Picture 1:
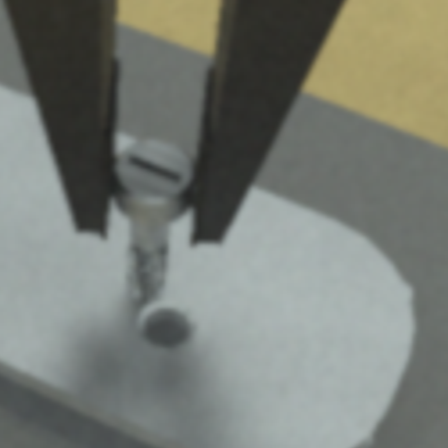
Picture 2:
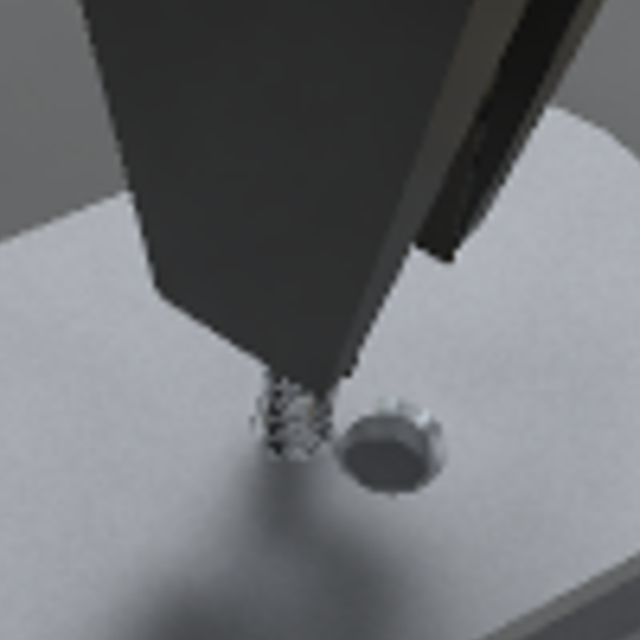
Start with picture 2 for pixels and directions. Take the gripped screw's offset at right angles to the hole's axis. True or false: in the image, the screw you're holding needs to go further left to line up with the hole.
False
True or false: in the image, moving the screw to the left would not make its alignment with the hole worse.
False
